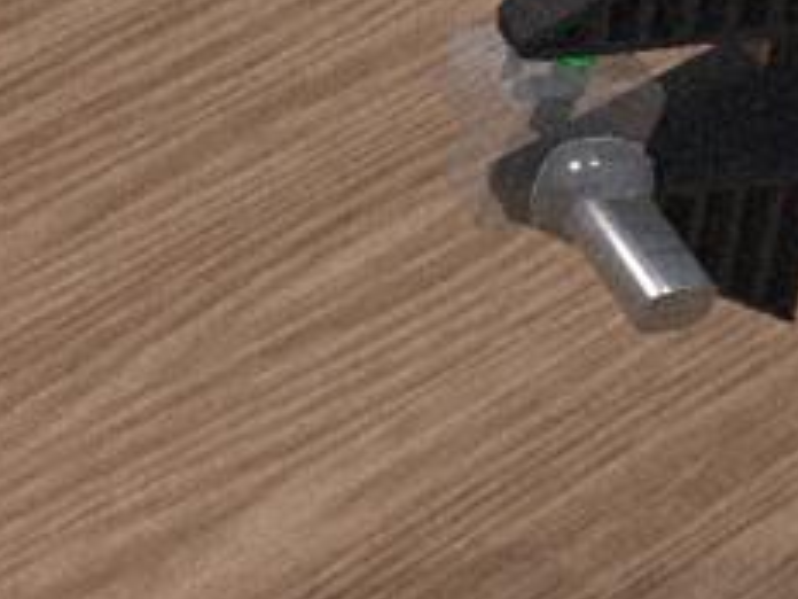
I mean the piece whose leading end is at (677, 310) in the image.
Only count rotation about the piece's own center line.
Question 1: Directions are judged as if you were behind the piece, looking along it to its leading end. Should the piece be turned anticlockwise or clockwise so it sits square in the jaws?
clockwise

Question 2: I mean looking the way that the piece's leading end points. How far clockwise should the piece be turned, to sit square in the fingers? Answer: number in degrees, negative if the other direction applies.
+17
